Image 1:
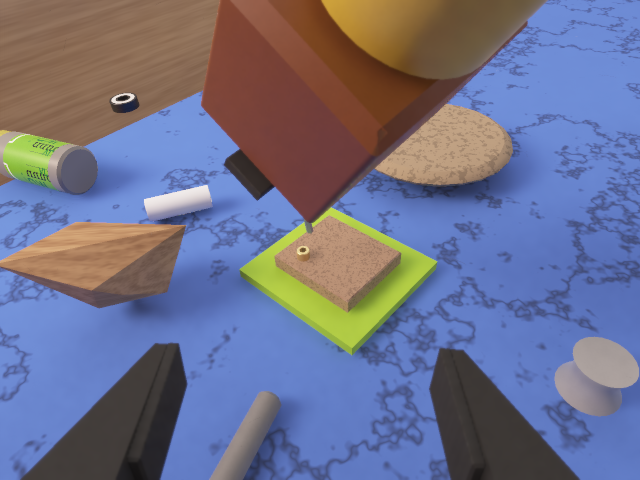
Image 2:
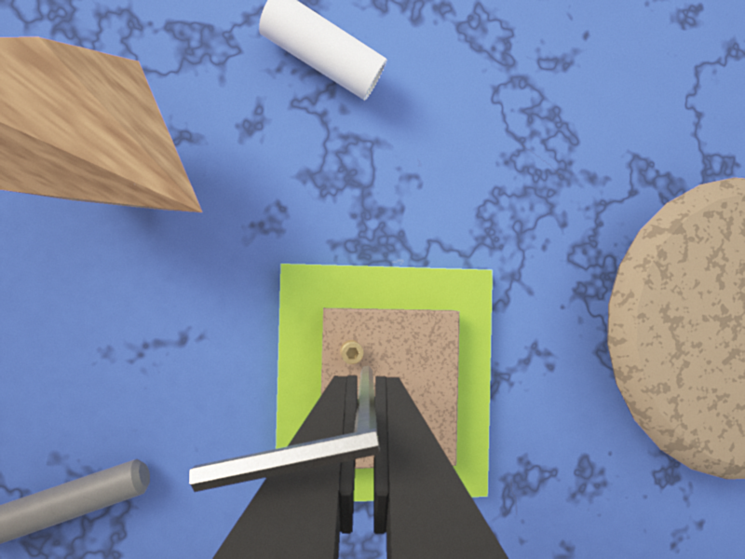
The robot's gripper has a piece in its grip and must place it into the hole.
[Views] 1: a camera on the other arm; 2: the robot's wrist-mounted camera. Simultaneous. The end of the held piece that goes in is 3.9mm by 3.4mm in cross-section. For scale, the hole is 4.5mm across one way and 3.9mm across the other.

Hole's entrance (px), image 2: (352, 353)
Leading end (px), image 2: (366, 371)
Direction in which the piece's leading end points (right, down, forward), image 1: [0.16, 0.67, 0.72]
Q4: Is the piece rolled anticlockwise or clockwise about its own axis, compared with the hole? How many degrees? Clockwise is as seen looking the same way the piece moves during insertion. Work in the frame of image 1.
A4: Anticlockwise, 12.4°
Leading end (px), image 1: (310, 231)
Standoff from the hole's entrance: 13.8 mm
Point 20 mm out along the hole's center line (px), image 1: (300, 223)
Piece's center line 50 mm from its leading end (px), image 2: (365, 407)
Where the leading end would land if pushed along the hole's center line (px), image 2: (361, 363)
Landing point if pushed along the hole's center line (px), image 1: (311, 249)
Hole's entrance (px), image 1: (302, 250)
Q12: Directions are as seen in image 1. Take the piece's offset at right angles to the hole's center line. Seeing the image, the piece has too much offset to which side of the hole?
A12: The right
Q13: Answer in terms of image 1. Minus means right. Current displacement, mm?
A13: -4.9 mm
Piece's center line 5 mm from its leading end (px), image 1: (308, 225)
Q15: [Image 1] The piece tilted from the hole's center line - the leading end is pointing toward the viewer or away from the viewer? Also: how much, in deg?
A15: Away, 3.3°
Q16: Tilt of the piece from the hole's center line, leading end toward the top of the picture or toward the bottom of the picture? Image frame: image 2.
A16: Down
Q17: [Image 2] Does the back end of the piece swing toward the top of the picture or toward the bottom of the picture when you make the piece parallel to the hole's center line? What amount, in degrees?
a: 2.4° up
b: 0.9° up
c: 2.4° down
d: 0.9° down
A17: c
